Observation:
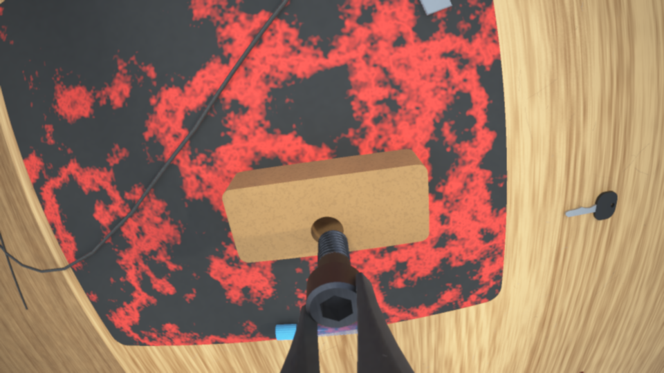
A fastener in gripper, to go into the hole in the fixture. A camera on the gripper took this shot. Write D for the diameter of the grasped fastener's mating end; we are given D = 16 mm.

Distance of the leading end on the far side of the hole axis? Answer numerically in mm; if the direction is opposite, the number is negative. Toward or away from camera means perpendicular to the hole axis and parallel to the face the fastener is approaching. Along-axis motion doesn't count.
3.2

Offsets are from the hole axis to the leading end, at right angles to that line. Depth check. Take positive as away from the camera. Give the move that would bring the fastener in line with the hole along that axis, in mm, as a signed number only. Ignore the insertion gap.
-3.2

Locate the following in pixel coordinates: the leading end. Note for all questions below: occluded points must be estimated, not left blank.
(332, 242)

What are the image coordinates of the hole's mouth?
(327, 231)

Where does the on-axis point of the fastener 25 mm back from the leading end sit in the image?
(334, 270)

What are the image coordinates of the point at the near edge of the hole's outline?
(326, 216)

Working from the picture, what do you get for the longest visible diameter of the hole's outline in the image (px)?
33 px

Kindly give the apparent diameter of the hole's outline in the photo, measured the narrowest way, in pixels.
28 px

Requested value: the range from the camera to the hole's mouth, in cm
19.3 cm

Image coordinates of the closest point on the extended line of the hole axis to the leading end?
(327, 237)

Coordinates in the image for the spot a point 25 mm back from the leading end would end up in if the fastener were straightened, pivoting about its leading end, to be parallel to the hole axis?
(333, 270)

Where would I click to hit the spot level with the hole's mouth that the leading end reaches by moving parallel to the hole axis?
(332, 236)
